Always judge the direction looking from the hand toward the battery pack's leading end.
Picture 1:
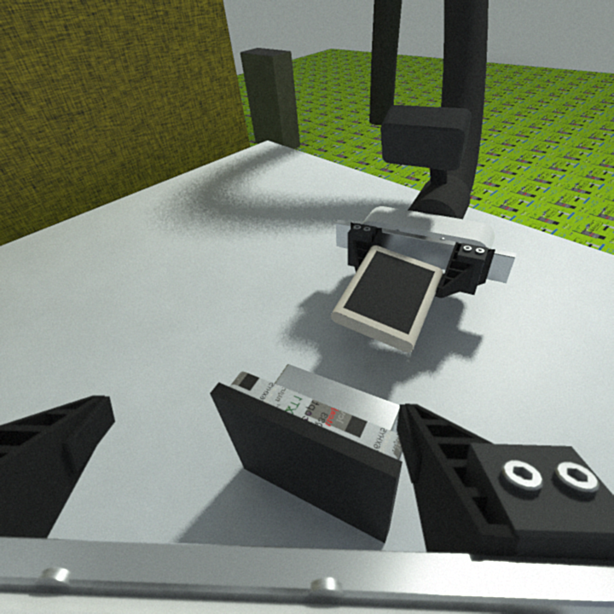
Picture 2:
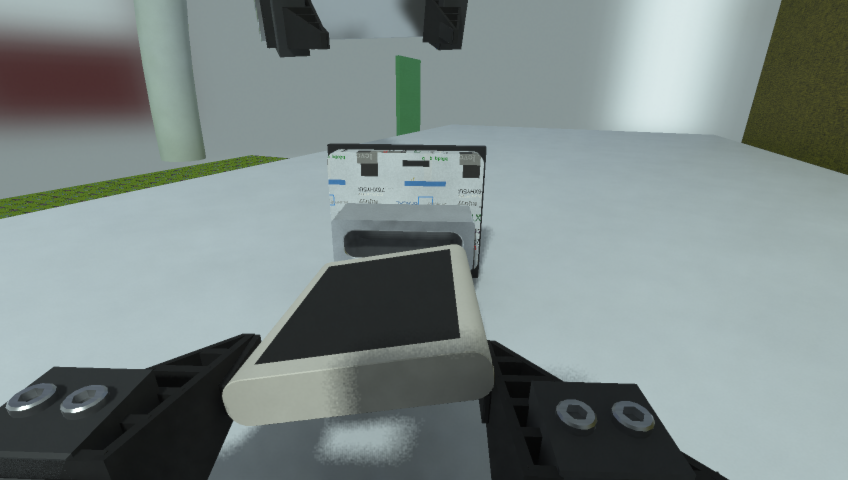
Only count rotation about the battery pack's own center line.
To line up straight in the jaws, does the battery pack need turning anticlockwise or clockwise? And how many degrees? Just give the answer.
Clockwise, 10°
